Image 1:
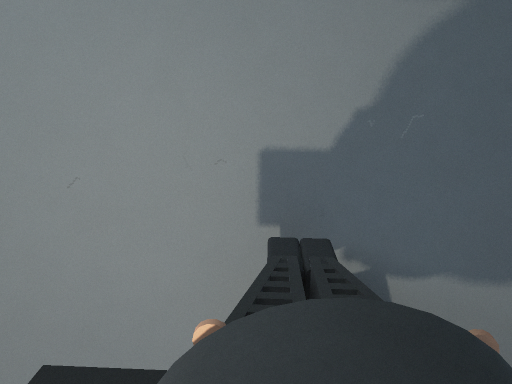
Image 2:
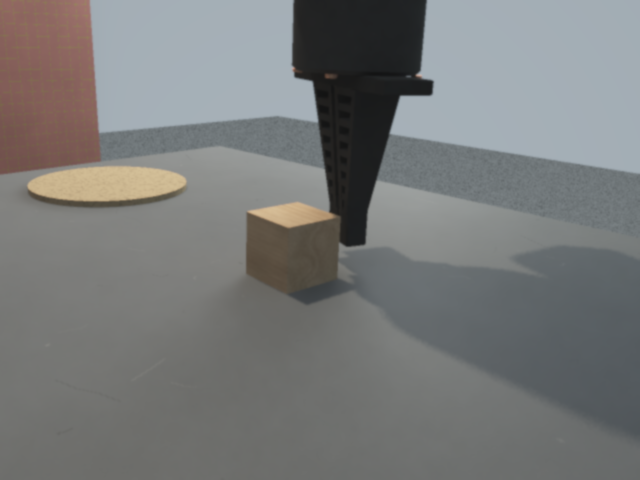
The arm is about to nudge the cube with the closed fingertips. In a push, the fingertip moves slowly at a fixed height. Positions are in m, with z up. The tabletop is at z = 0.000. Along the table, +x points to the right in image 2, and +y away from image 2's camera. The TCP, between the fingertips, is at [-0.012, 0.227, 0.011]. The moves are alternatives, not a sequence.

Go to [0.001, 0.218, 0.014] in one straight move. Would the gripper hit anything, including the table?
No.

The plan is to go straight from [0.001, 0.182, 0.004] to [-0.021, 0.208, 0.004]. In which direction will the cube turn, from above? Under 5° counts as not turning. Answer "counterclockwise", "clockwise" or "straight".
counterclockwise

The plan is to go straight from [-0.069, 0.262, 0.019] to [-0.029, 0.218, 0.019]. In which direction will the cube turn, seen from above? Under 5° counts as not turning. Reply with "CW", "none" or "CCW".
CW

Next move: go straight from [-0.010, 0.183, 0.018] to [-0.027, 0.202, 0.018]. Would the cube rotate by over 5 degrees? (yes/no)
yes

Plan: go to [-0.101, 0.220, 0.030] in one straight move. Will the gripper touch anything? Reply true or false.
true

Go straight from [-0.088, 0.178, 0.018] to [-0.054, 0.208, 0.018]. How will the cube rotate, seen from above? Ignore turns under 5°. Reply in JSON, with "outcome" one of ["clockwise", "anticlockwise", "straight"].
{"outcome": "clockwise"}

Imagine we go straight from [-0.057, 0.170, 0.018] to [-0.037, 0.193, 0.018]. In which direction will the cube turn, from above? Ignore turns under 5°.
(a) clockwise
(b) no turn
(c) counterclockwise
c

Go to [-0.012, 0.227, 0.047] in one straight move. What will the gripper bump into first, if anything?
Nothing

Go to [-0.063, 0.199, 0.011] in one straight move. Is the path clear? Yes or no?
No
